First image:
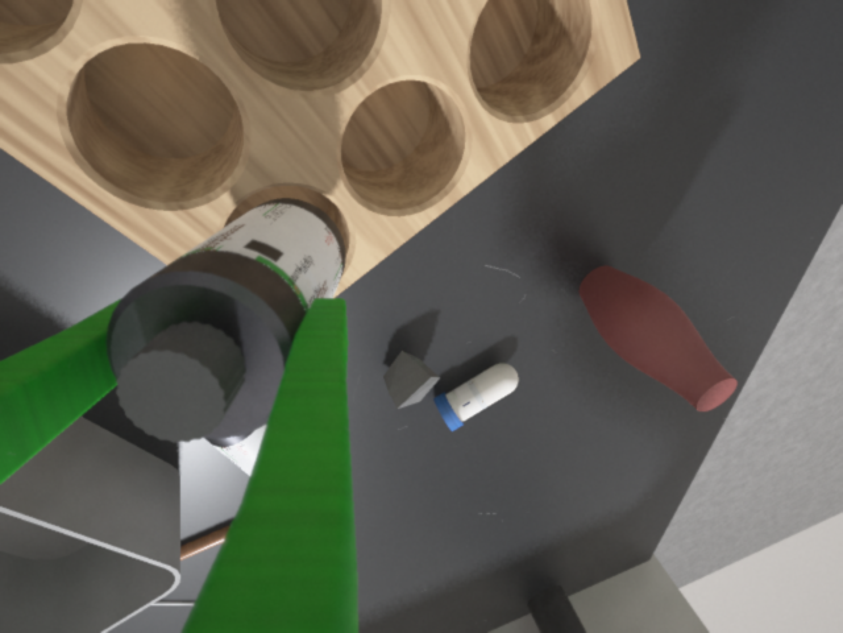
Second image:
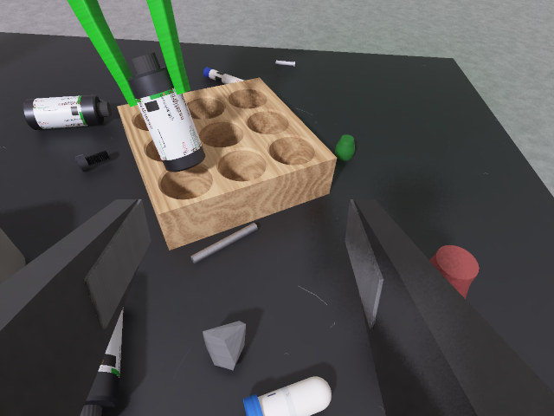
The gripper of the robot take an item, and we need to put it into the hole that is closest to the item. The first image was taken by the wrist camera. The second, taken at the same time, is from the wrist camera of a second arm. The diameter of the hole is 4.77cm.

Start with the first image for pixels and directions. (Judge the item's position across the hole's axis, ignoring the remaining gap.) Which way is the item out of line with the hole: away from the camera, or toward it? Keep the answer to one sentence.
It is out of line toward the camera.
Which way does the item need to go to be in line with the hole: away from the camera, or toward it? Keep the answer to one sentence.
It needs to go away from the camera.
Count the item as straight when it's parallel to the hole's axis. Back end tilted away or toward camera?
toward
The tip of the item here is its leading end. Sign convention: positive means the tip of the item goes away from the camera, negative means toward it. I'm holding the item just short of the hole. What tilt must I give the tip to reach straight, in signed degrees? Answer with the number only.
-20
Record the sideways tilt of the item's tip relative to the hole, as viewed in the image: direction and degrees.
Right, 17°
